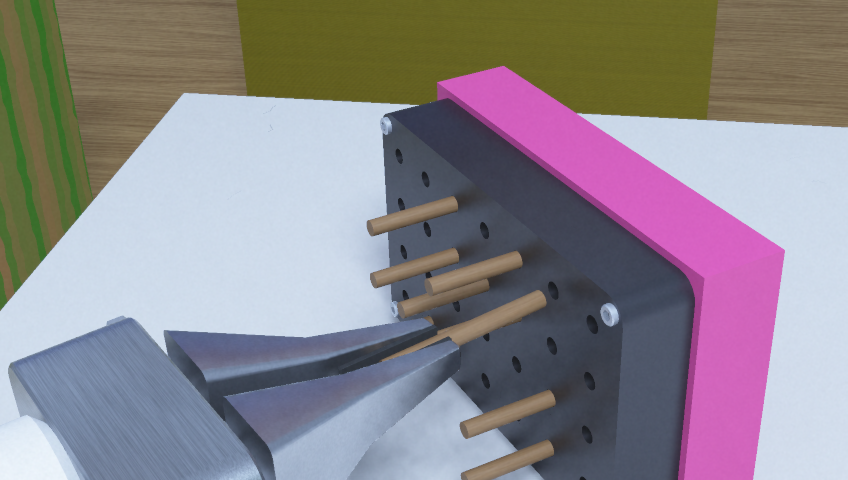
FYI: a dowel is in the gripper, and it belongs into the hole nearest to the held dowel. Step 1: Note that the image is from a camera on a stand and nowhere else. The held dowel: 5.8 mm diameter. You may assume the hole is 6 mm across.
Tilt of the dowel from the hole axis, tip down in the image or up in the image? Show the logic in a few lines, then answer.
Tip at x=540, y=298
30 mm back along its center line: x=461, y=334
If it were straight, that would be at x=455, y=327
The difference has a component of 8.8 px down in the image
At about 3.37 px/mm, that's 8.8 / 3.37 = 2.6 mm
Its rear end leans asin(2.6 / 30) = 5° that way, so its tip points up in the image
So: up
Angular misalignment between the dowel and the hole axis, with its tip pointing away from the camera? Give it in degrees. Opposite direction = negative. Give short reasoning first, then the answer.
If it were straight, the dowel would be seen about 63° from end-on
It's seen about 59° from end-on
Its rear end leans 63 - 59 = 4° closer to the camera, so its tip points farther from the camera
So: 4
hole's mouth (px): x=553, y=290
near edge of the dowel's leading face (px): x=545, y=297
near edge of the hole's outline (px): x=557, y=289
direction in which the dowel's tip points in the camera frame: [0.83, -0.33, 0.45]
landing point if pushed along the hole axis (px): x=556, y=293
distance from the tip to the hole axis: 2.0 mm
